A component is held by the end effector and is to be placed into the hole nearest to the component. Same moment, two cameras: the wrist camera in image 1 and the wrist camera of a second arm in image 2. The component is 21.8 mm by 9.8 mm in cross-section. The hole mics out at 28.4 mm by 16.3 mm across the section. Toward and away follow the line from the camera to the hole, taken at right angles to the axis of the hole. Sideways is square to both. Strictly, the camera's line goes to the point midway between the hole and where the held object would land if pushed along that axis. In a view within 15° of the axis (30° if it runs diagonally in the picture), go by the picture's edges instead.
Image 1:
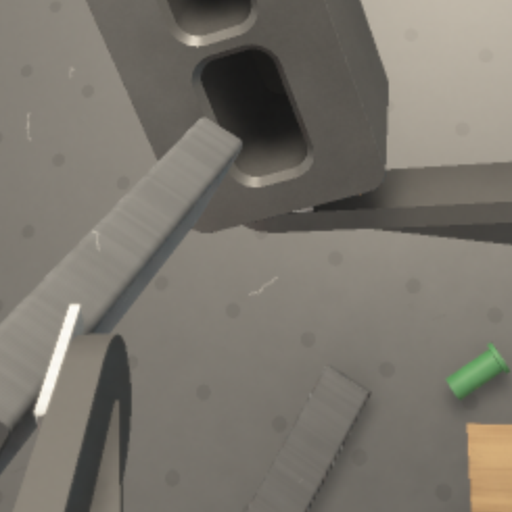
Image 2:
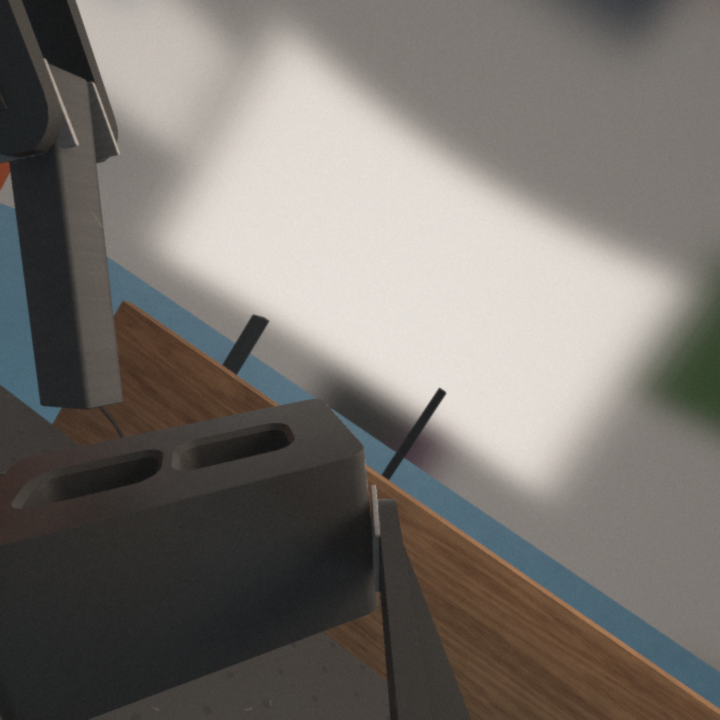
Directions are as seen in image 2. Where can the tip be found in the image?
(81, 404)
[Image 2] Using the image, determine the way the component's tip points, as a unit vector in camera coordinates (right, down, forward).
[0.06, 0.99, 0.09]
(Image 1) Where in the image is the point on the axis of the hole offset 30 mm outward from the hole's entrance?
(227, 190)
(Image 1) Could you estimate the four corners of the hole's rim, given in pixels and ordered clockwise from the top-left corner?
(192, 68), (266, 46), (312, 166), (241, 185)
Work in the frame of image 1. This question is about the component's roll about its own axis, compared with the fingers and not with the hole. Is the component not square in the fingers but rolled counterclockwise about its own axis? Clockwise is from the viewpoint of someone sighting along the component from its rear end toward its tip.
No
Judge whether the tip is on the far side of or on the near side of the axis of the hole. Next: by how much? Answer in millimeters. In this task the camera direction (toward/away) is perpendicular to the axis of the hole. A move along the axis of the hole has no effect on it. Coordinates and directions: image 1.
Far side, 6.5 mm
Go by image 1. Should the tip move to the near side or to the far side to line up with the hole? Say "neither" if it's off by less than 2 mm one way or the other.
Near side
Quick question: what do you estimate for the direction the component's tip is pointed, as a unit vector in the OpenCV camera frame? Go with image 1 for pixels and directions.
[0.25, -0.30, 0.92]
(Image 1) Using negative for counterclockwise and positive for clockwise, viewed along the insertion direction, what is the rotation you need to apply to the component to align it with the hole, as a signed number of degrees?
-49°
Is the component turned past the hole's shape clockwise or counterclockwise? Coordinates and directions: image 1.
clockwise
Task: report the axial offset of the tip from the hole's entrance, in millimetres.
16.1 mm
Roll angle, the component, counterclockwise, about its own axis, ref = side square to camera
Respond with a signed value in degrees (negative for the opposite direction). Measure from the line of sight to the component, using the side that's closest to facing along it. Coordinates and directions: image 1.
8
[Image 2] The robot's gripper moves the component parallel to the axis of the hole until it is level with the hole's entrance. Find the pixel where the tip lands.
(97, 461)
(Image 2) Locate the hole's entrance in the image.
(93, 475)
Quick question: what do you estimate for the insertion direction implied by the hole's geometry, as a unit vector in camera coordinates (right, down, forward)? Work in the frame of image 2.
[0.09, 0.96, 0.26]
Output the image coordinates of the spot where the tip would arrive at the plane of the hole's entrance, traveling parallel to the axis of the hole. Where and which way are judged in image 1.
(215, 133)
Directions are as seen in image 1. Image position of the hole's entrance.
(253, 117)
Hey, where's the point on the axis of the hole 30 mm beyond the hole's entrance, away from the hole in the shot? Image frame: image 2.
(61, 358)
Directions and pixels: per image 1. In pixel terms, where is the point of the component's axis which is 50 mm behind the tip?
(66, 324)
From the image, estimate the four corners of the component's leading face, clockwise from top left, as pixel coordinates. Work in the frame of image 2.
(38, 406), (77, 399), (125, 402), (85, 410)
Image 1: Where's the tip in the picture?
(199, 170)
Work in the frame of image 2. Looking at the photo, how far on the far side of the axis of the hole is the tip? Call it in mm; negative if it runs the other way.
8.9
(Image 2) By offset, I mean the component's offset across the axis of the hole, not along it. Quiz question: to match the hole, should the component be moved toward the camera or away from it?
Toward it
